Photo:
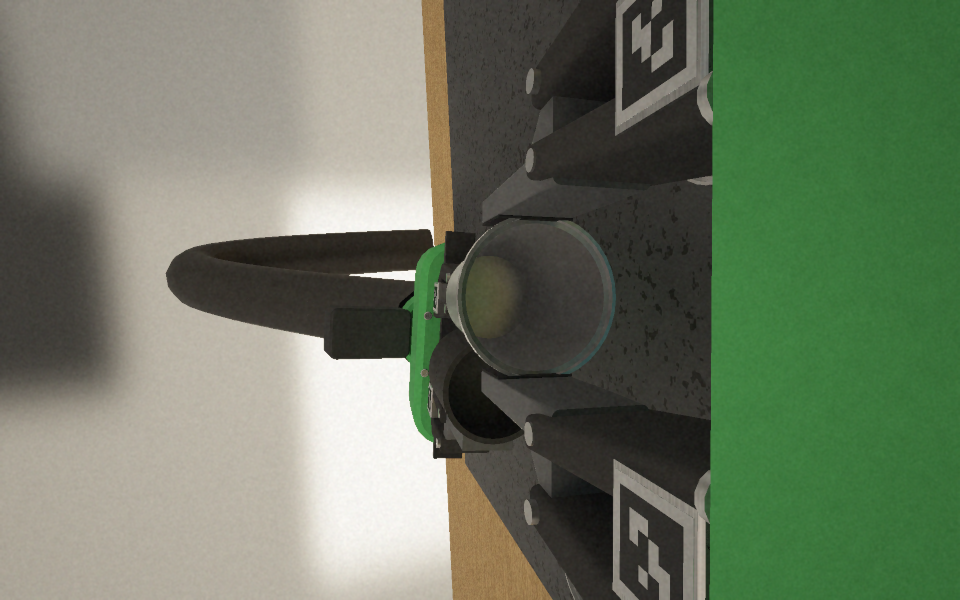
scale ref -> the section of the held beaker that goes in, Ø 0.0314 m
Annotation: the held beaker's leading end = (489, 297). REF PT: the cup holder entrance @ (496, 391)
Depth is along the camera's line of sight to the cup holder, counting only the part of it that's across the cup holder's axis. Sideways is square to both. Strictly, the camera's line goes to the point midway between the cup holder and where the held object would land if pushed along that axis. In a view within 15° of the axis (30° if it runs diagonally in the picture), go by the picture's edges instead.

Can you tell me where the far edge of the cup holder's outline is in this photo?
(536, 411)
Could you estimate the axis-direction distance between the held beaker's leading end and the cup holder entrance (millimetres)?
3.4
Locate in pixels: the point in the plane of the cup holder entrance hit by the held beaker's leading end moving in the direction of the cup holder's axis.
(486, 296)
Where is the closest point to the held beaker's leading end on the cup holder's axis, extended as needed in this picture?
(498, 393)
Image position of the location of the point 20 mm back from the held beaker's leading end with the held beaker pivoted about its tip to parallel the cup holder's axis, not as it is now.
(503, 298)
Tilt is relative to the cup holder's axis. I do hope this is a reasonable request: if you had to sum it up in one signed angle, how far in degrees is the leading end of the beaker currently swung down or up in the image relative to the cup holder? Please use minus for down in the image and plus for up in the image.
-3°
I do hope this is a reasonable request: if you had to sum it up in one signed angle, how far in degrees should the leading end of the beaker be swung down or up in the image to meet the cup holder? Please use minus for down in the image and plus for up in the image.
+3°
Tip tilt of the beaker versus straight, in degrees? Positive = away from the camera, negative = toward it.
-2°
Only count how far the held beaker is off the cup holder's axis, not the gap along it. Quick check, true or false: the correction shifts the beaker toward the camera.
False
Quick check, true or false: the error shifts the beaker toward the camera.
True
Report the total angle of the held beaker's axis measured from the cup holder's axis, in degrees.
3
